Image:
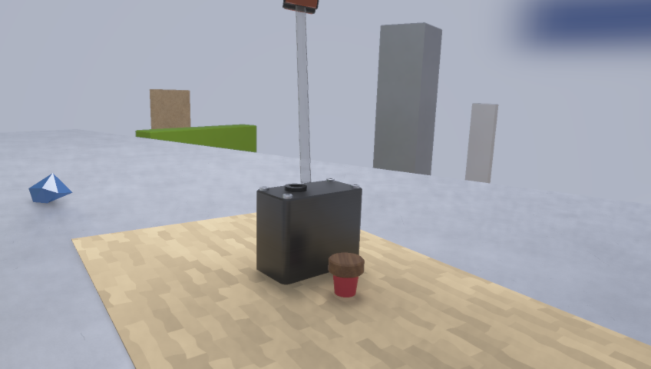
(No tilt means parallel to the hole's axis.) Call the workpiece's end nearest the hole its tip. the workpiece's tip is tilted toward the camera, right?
yes
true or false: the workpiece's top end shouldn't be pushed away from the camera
true
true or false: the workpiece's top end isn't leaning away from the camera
false
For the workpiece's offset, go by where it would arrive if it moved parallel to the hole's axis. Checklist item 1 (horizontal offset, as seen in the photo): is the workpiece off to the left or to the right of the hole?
Right
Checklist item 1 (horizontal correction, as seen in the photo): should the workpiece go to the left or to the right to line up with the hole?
Left
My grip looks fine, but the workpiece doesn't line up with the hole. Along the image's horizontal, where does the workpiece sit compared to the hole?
To the right of it.
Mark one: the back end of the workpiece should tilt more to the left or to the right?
right
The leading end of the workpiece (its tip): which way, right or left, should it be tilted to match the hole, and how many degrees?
Left, 3°
